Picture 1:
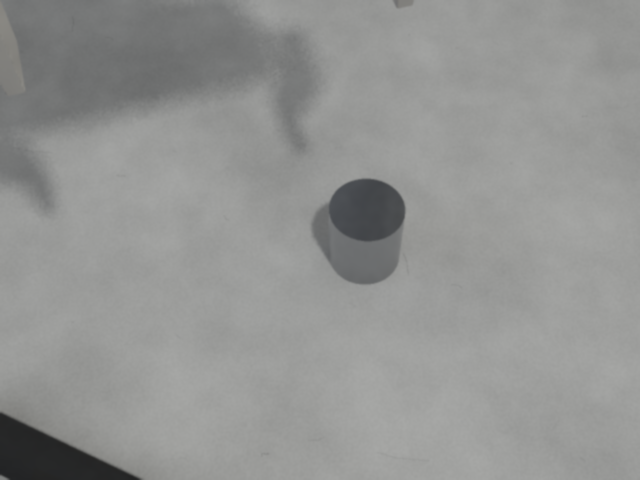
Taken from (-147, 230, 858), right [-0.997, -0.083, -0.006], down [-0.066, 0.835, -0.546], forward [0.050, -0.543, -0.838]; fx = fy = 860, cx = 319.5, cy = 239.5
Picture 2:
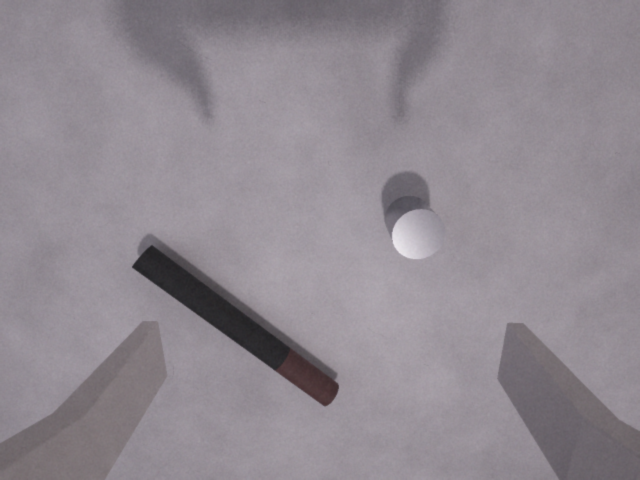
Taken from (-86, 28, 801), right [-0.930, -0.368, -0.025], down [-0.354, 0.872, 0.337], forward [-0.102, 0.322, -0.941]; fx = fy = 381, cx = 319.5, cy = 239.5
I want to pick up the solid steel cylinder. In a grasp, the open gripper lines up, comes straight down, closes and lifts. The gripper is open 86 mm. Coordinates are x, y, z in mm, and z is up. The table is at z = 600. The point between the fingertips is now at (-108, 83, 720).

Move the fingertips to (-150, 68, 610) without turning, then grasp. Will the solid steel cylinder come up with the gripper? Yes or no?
Yes
